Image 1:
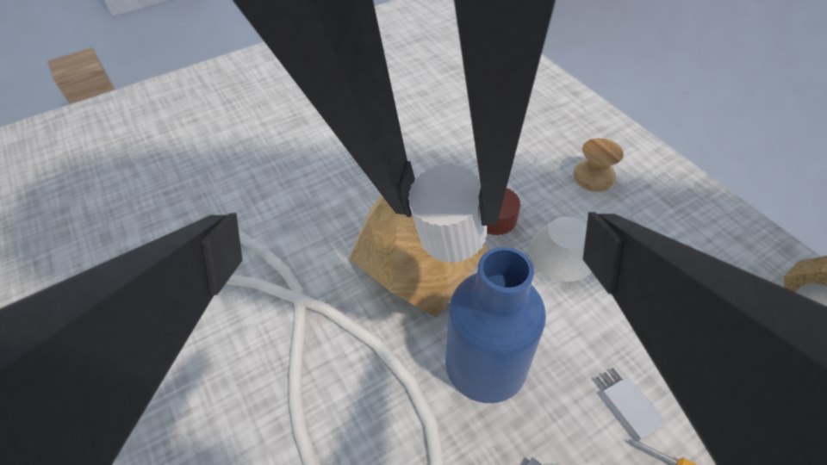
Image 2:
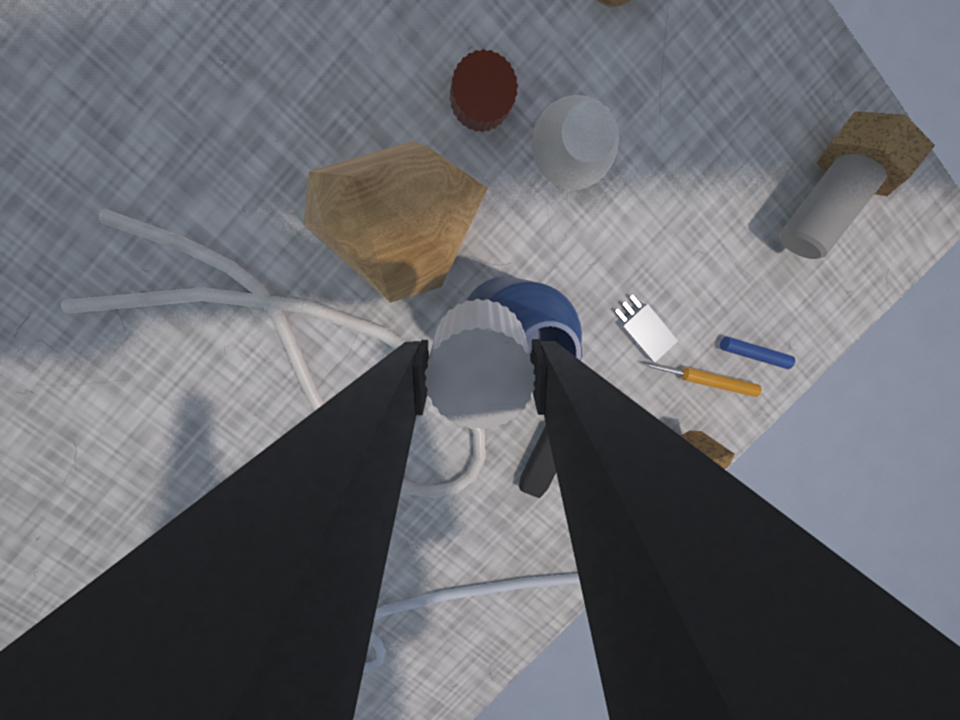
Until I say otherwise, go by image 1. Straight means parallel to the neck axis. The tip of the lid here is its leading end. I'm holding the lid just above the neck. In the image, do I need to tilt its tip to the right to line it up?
No
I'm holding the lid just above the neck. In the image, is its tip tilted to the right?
Yes
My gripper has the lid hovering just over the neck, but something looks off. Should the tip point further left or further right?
Further left.
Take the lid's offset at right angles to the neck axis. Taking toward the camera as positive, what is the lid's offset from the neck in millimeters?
-8 mm
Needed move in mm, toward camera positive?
8 mm
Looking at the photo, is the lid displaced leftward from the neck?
Yes
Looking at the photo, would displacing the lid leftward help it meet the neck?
No
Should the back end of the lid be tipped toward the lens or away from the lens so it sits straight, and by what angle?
Away from the lens, 9.0°
